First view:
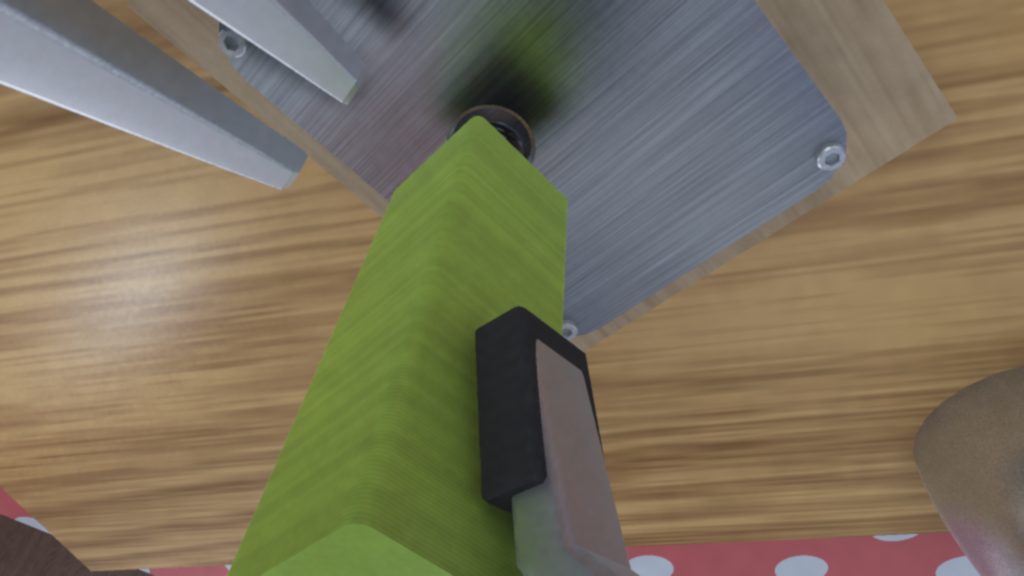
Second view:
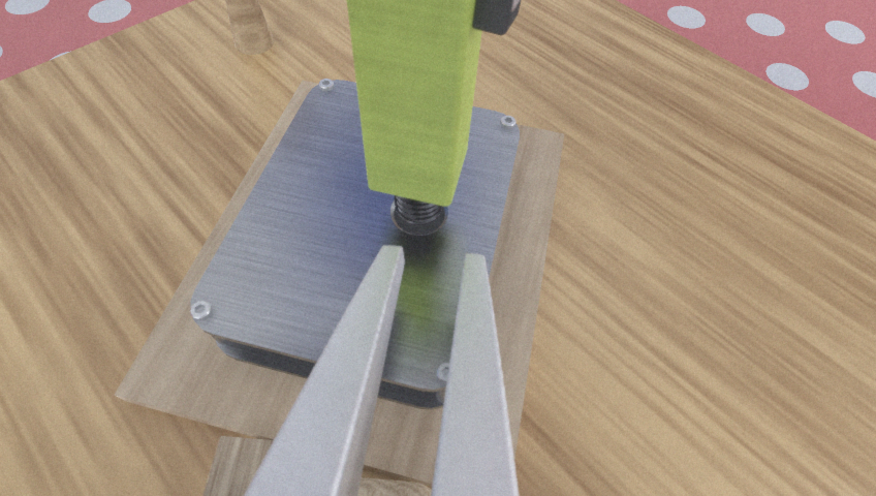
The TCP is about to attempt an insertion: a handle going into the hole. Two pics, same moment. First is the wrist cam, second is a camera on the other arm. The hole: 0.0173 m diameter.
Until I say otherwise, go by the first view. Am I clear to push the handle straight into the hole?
Yes. It's lined up and straight, so push it straight in.
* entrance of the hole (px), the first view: [490, 147]
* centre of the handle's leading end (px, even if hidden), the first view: [491, 152]
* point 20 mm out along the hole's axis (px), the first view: [479, 193]
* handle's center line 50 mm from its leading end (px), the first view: [456, 297]
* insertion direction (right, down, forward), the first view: [0.09, -0.61, 0.79]
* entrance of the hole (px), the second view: [419, 211]
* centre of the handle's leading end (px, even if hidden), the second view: [418, 206]
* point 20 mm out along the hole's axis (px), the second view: [420, 171]
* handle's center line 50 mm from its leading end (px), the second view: [420, 83]
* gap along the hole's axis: 2.3 mm
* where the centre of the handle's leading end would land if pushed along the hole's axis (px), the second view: [418, 210]
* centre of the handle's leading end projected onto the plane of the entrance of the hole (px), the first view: [492, 147]
